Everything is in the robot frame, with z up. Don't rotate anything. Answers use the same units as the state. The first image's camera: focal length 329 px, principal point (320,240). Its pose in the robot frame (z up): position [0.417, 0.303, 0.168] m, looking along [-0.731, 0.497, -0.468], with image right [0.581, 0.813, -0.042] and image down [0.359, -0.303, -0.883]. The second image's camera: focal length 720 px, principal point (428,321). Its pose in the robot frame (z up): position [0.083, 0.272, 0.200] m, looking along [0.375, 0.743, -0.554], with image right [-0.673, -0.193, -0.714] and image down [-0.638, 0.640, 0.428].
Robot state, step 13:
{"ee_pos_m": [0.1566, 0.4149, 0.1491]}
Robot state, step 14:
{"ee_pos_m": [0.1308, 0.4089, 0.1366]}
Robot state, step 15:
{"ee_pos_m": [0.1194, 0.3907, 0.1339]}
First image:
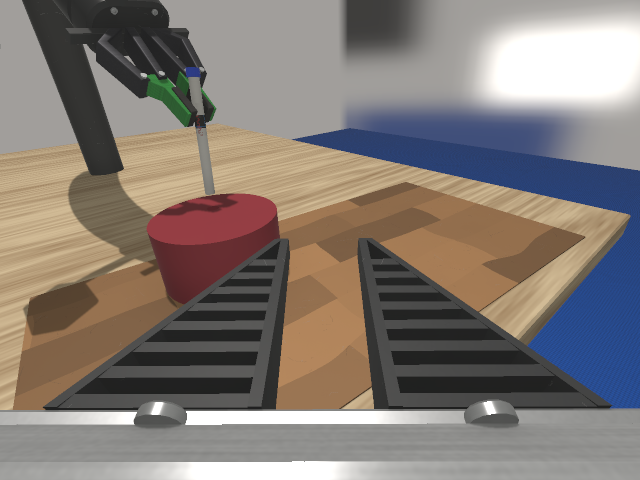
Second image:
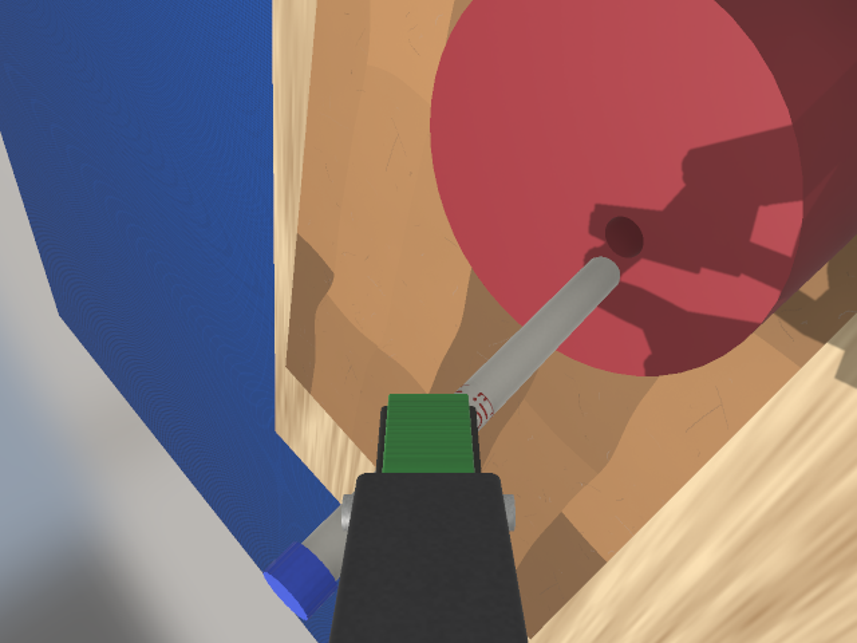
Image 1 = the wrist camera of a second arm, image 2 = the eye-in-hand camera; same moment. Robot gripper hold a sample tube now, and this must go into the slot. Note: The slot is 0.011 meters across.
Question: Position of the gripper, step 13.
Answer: [0.1566, 0.4149, 0.1491]
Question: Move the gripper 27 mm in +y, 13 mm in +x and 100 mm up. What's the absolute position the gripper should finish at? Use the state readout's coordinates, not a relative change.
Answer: [0.1324, 0.4177, 0.2339]
